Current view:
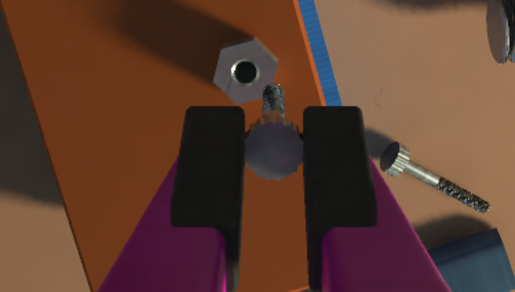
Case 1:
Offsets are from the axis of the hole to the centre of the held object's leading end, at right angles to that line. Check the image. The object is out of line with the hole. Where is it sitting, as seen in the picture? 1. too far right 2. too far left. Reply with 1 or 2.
1
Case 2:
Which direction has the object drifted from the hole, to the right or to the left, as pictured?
It has drifted to the right.
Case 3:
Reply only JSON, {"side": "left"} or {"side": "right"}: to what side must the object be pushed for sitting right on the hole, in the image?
{"side": "left"}
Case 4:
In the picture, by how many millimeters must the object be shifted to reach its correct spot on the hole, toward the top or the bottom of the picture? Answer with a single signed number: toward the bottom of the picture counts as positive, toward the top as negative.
+0.6 mm
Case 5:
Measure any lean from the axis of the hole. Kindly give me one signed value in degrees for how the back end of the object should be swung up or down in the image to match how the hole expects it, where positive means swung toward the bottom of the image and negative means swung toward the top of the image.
-5°
